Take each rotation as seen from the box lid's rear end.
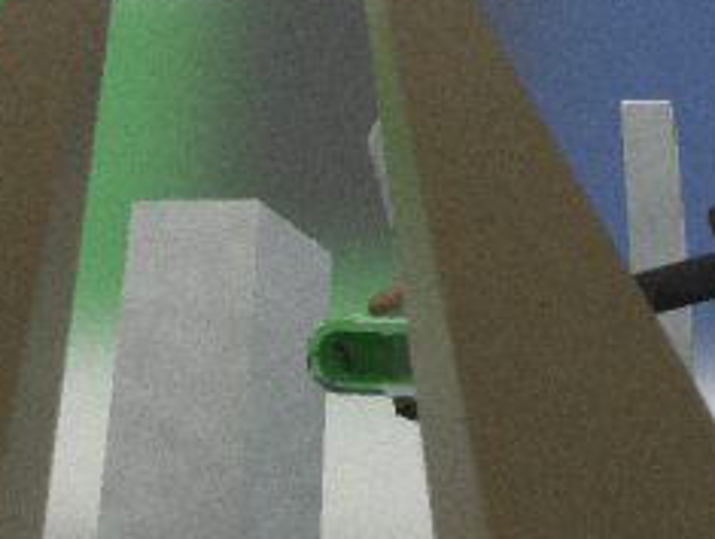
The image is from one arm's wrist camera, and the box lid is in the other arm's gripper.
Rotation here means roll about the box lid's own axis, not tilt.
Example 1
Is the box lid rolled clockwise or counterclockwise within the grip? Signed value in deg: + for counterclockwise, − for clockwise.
+16.5
